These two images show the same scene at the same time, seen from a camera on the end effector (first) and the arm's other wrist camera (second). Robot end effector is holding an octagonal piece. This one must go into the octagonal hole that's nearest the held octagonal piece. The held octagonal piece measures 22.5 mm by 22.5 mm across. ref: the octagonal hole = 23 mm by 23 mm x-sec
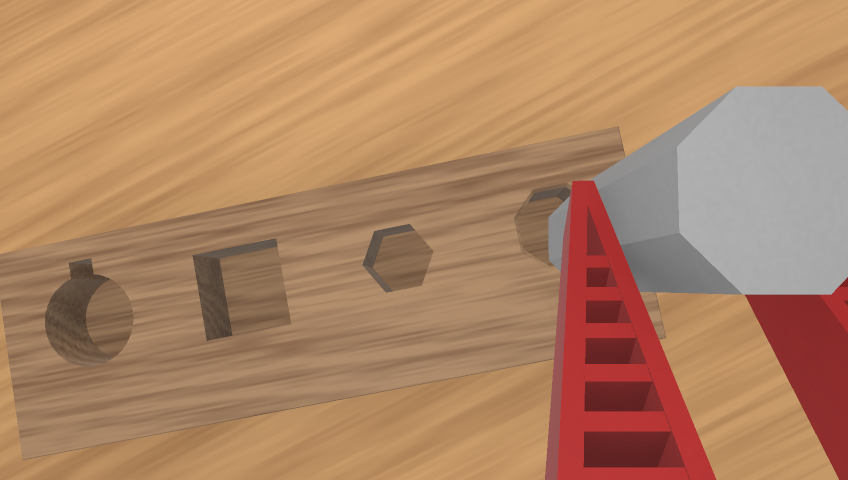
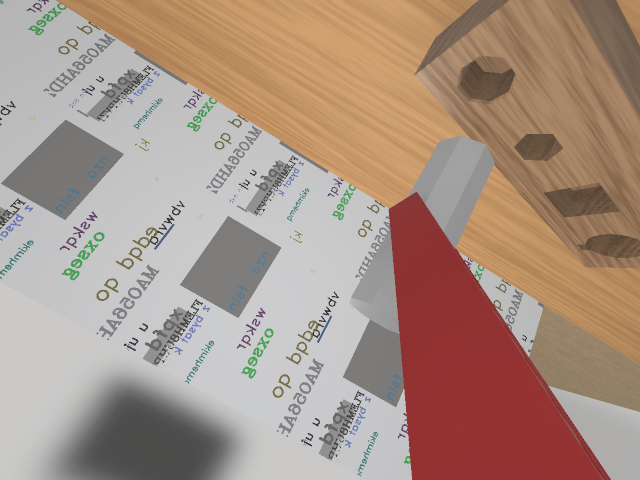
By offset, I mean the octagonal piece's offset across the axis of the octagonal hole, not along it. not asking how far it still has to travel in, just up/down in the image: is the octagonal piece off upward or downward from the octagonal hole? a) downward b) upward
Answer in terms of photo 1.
a

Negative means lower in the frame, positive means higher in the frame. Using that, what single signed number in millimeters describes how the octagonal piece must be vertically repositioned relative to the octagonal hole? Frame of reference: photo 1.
+7.8 mm

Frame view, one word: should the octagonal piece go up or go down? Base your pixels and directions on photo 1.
up

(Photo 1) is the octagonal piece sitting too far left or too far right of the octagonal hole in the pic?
too far right

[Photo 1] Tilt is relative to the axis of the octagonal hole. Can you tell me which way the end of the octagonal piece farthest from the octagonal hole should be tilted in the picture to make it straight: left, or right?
Left
